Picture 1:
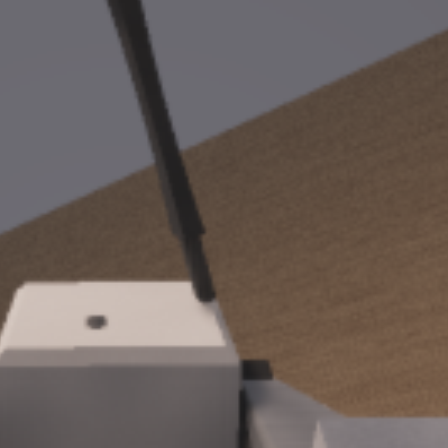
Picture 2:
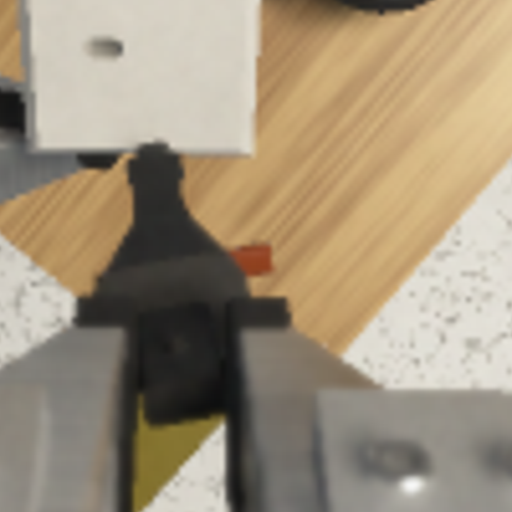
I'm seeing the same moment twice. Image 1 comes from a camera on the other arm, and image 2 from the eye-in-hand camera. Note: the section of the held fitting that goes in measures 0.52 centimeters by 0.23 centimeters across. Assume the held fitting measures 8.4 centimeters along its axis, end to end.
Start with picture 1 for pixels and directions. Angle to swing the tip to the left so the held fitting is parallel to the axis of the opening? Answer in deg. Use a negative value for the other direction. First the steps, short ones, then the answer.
Tip at [206, 298]
30 mm back along its center line: [145, 77]
If it were straight, that would be at [212, 66]
The difference has a component of 67.1 px to the left
At about 7.92 px/mm, that's 67.1 / 7.92 = 8.5 mm
Its tail end leans asin(8.5 / 30) = 16° that way, so its tip points to the right
So: 16
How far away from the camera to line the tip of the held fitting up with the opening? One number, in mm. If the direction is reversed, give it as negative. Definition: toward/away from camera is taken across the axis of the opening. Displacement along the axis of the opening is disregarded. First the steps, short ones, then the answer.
Picture 1: tip at [206, 298], opening at [96, 322]
Picture 2: tip at [152, 149], opening at [102, 48]
Let g be the gap along the axis, d the offset away from picture 1's camera, and s the offset to the right in picture 1
s ≈ 14.7 mm
In picture 1 it looks 2.9 mm out along the axis: 0.95 g + 0.31 d - 0.02 s = 2.9
In picture 2 it looks 8.5 mm across the axis (right is positive): 1.0 d + 0.09 s = 8.5
Solving: g = 1.0 mm, d = 7.2 mm
So: -7.2
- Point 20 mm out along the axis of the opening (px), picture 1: [93, 165]
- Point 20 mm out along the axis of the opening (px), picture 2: [94, 122]
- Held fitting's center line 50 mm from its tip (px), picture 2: [167, 265]
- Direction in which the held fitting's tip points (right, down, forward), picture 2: [-0.07, -0.37, 0.93]
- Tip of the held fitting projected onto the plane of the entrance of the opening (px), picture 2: [152, 145]
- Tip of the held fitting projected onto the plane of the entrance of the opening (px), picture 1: [206, 305]
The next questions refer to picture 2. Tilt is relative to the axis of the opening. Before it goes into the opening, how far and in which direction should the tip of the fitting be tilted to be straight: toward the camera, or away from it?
17° toward the camera
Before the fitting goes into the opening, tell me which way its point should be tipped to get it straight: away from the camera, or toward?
Toward
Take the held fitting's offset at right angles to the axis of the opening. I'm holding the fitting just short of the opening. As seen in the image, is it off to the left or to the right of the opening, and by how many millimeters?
To the right, 7.9 mm
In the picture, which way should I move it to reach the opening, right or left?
left
